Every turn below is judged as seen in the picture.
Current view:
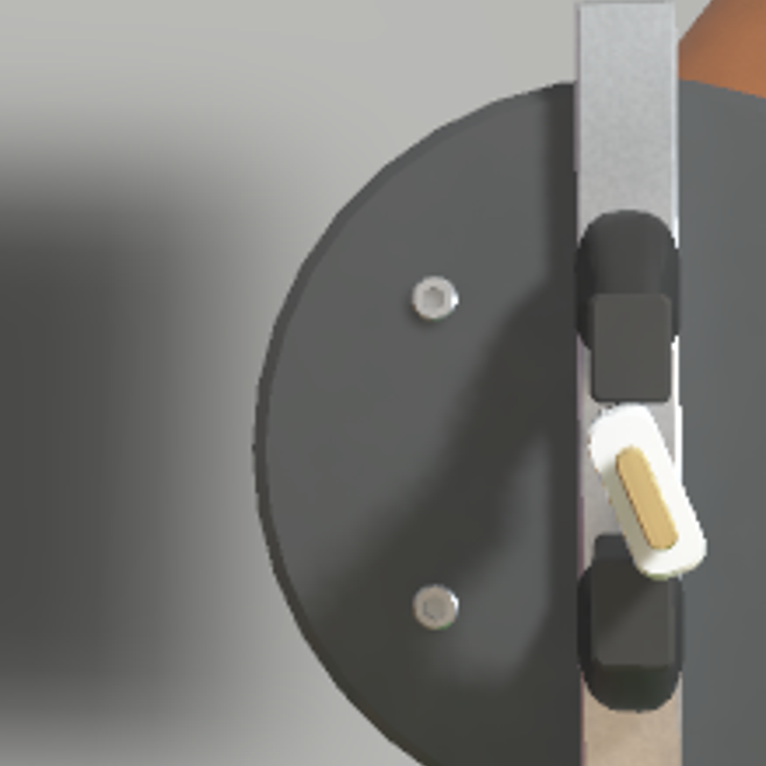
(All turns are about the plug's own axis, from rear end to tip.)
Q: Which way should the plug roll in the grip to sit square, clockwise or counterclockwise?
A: clockwise
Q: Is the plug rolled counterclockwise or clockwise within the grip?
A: counterclockwise
